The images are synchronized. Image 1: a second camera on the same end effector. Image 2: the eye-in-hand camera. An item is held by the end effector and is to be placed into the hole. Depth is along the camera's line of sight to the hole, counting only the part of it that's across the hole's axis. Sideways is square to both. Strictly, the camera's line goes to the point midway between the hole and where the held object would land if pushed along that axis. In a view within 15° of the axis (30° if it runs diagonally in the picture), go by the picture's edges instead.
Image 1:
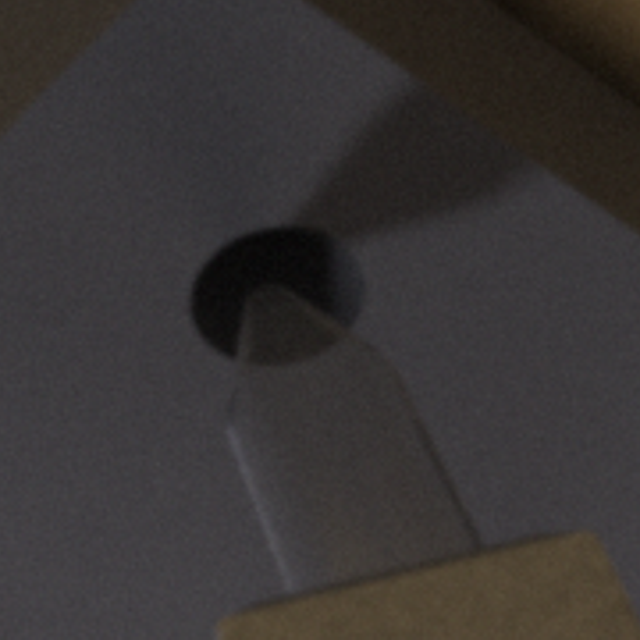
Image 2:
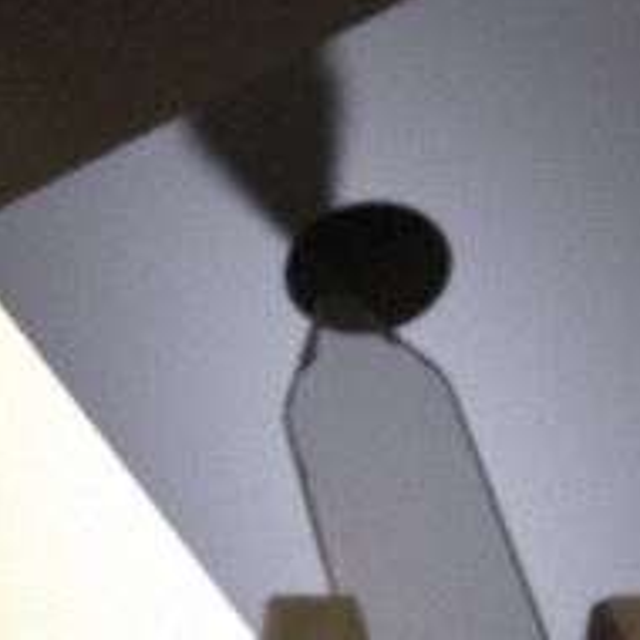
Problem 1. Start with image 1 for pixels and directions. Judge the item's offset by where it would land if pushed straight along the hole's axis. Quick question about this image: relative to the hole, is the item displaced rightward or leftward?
It's displaced leftward.

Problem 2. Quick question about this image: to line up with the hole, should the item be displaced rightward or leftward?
It should be displaced rightward.

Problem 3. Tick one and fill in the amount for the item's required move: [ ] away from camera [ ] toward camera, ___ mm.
Away from camera, 2.7 mm

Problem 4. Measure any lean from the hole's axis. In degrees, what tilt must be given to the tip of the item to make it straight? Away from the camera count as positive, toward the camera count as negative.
-2°

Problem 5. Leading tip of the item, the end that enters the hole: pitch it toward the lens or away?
Toward the lens

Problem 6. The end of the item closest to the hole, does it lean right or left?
It leans left.

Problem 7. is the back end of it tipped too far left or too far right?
right

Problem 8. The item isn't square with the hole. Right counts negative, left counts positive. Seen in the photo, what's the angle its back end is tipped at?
-3°
